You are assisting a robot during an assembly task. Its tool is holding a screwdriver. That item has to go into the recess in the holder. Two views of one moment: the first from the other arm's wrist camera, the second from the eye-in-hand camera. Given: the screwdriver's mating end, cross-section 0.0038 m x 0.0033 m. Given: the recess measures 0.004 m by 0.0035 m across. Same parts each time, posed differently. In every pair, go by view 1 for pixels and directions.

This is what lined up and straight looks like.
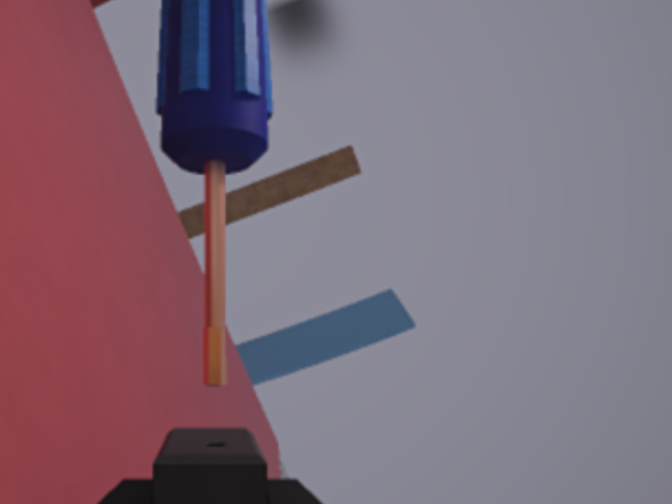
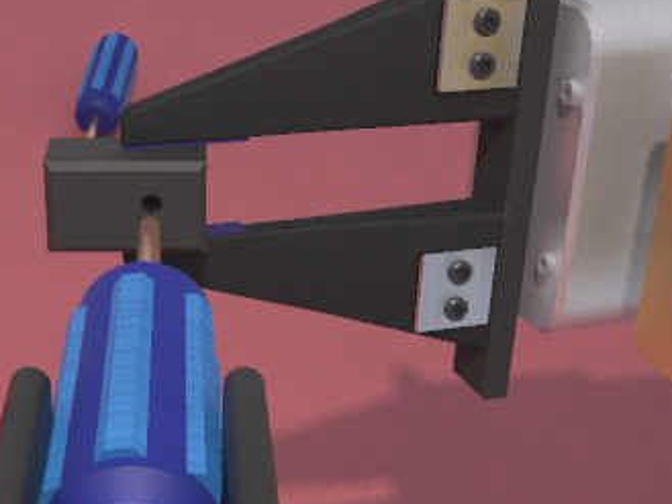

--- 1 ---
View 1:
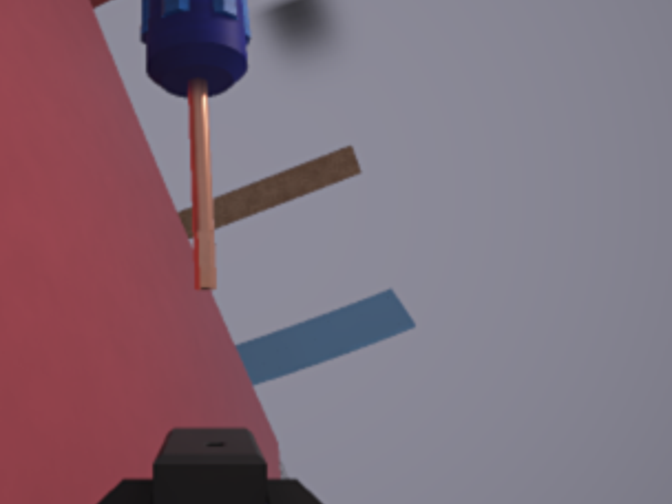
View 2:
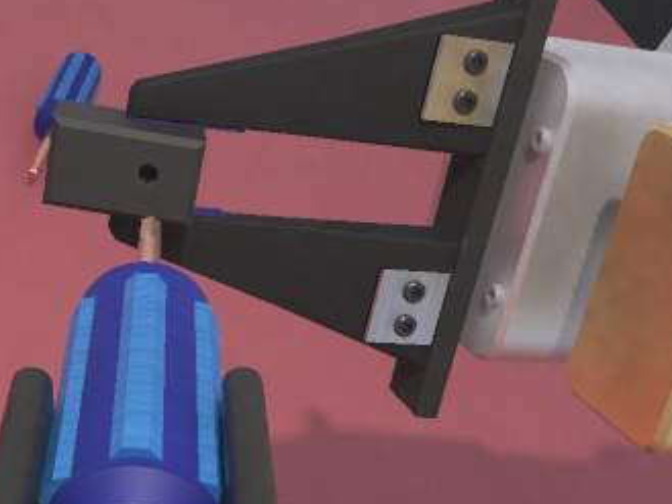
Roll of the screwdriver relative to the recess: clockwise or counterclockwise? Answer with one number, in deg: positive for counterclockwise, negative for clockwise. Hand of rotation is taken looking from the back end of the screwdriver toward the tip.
0
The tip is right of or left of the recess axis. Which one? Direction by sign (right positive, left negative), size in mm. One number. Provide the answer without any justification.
-2
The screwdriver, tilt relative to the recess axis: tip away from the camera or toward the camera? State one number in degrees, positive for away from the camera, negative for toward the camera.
0
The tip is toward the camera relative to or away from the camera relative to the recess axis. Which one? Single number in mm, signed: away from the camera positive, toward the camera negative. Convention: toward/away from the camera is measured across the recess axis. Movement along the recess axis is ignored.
-1
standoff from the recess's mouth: 27 mm

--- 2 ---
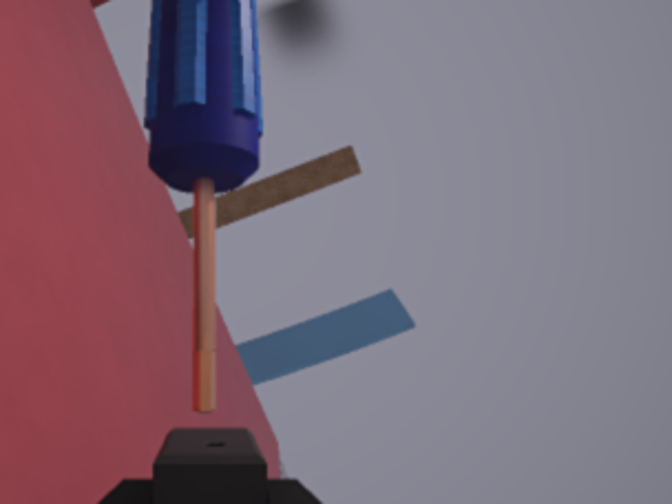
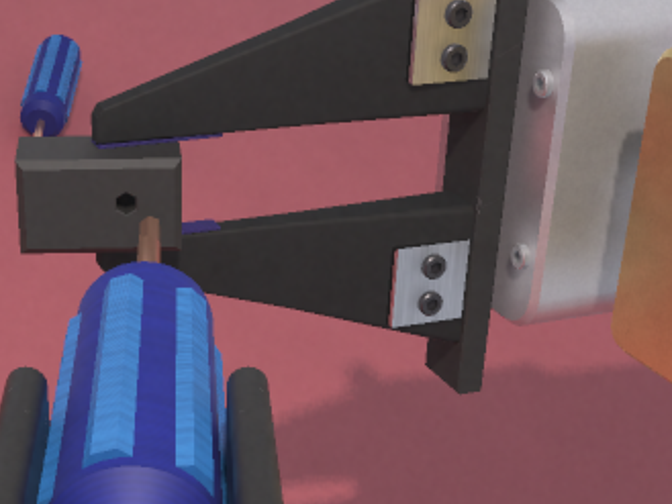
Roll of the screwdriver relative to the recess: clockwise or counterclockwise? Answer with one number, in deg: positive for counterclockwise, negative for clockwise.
+8
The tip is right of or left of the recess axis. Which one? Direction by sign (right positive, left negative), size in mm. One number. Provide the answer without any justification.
-2
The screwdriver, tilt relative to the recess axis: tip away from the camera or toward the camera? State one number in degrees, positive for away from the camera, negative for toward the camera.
-3
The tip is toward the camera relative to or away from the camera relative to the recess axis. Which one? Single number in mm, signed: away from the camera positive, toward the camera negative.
-4
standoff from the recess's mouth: 6 mm

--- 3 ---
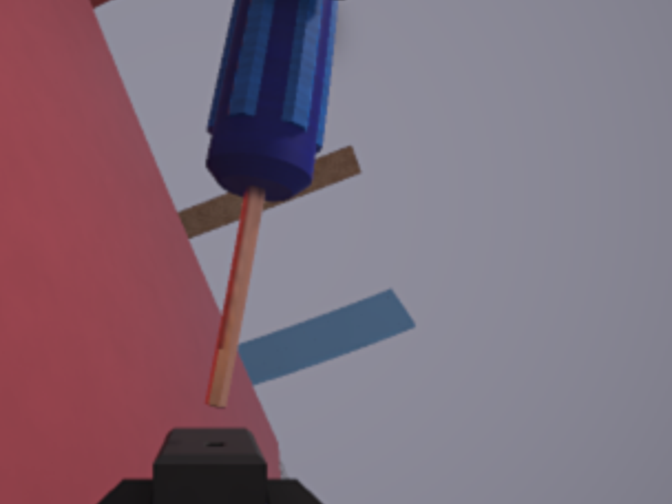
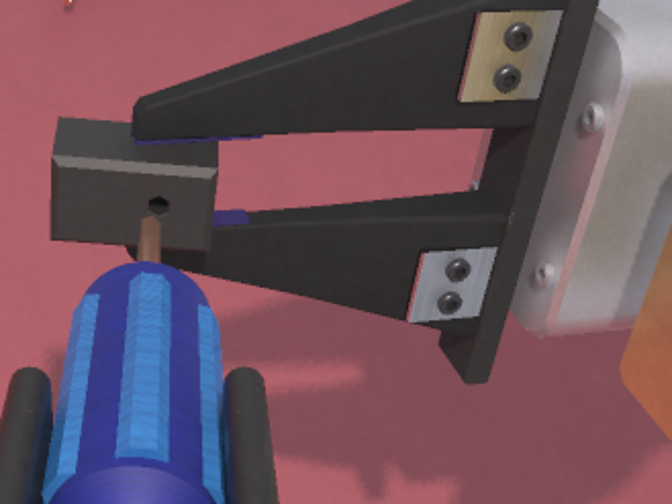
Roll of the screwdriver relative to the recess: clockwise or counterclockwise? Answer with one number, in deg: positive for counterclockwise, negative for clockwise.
-9
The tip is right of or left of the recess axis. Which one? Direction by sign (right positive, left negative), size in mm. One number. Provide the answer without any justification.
0
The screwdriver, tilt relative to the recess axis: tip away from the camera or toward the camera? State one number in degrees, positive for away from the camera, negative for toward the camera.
0
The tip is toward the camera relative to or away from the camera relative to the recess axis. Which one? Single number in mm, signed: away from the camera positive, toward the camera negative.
+1
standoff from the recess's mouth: 7 mm
